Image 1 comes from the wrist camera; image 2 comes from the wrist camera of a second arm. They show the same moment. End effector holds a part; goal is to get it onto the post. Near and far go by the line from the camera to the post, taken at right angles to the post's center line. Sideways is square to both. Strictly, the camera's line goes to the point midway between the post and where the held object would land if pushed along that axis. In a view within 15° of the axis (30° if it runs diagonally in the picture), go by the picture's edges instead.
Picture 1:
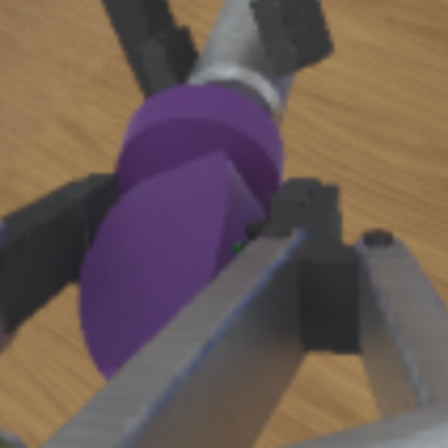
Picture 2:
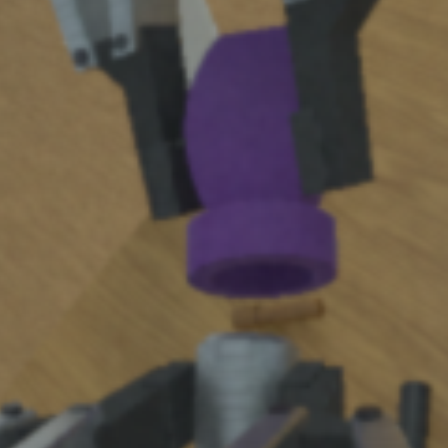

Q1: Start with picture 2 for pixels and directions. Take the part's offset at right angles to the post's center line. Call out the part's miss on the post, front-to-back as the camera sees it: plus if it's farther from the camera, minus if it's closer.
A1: -1.8 mm

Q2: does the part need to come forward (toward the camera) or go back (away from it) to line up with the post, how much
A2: back, 1.8 mm

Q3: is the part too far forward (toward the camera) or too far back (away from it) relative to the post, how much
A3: too far forward, 1.8 mm

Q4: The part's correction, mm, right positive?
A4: -2.4 mm

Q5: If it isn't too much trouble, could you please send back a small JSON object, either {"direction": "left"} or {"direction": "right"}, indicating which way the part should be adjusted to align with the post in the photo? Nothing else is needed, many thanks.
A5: {"direction": "left"}

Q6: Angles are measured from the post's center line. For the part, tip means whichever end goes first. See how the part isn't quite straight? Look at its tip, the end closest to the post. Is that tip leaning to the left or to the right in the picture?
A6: Right

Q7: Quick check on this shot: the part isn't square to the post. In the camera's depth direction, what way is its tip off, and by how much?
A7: Toward the camera, 4°

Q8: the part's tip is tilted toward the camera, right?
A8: yes

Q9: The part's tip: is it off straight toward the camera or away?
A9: Toward, by 4°.
